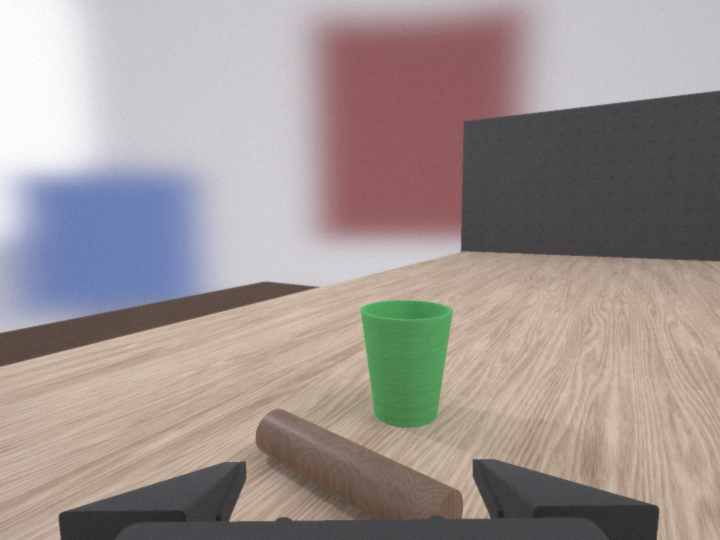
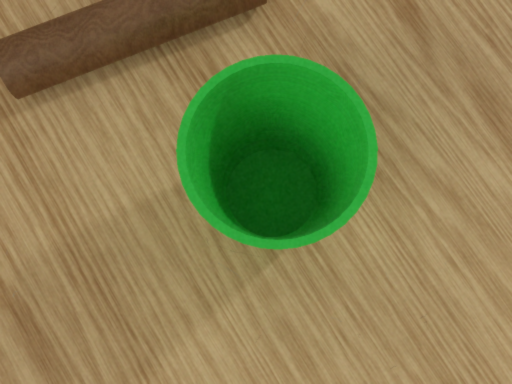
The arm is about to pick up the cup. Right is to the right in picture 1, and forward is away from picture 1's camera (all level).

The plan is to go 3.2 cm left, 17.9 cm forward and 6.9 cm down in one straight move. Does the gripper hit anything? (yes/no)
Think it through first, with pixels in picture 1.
Path of the gripper's tip: (359, 468) to (319, 415)
Height above the table: 8.2 cm to 1.3 cm
After 10.2 cm, a finger hits the wooden rod at (446, 496).
Answer: yes
